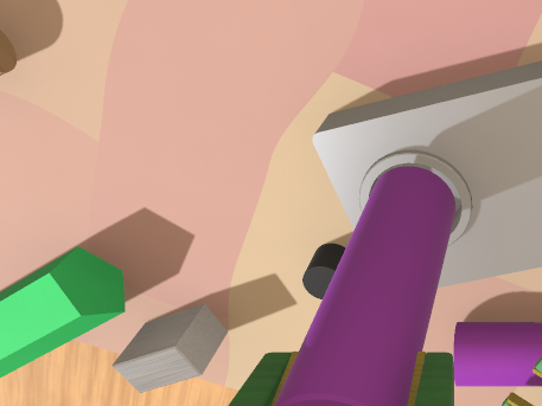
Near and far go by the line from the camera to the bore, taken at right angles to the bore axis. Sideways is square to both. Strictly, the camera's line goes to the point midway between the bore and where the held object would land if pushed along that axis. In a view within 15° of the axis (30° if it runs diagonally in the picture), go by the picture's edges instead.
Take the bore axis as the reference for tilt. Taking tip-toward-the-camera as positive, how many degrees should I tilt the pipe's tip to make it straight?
-3 degrees
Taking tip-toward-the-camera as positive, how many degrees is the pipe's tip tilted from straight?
3 degrees
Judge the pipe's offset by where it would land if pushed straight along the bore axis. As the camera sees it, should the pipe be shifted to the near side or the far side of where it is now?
the far side
